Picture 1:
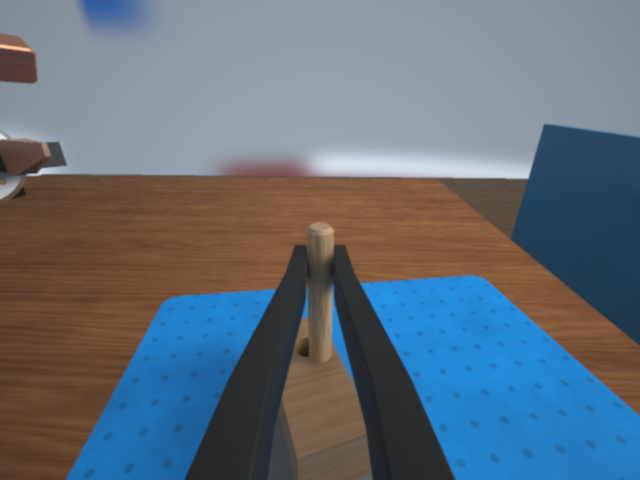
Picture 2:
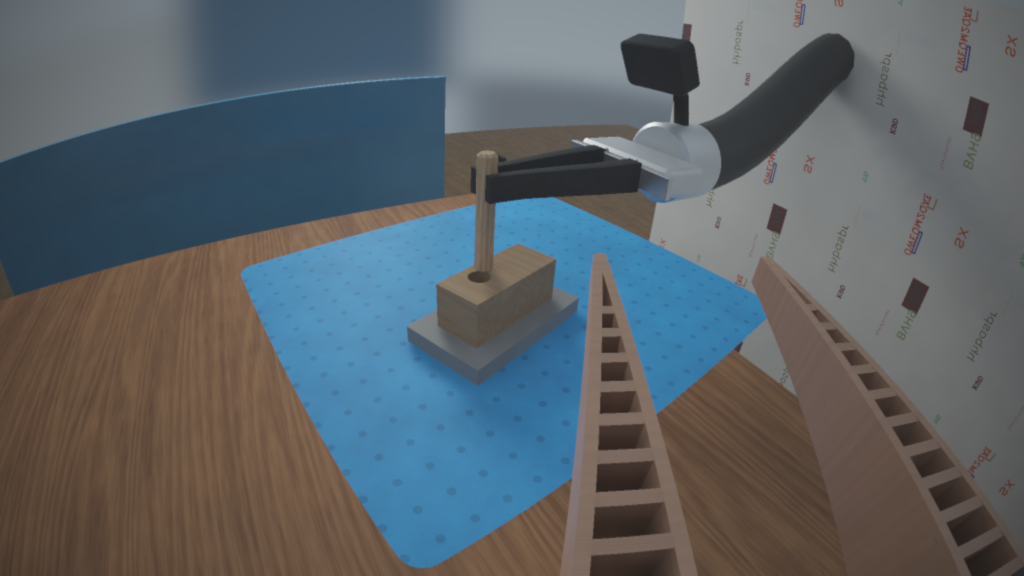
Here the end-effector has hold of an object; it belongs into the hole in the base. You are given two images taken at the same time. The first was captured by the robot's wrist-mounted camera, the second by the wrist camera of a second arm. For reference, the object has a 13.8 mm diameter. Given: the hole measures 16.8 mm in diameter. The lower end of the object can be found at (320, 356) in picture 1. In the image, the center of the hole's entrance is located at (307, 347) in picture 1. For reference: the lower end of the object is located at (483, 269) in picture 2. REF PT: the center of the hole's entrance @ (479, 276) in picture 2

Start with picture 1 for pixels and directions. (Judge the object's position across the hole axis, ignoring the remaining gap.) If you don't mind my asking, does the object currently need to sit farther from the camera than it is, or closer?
farther
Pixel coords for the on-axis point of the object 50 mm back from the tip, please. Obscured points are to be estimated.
(320, 288)
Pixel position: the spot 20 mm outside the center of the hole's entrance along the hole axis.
(307, 322)
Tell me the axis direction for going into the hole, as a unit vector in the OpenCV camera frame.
[0.00, 0.90, 0.43]
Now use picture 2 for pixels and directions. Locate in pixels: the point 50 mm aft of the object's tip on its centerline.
(485, 204)
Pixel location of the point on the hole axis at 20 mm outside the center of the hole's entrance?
(479, 251)
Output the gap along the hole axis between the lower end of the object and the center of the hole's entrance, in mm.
0.2 mm
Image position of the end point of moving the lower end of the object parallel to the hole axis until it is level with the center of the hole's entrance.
(483, 269)
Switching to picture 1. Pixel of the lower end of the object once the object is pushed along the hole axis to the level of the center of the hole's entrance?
(320, 356)
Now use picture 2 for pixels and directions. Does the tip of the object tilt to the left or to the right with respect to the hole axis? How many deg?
0 deg
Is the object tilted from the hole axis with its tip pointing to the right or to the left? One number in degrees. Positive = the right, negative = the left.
0
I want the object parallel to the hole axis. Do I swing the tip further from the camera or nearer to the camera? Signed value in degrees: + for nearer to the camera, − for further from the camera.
0
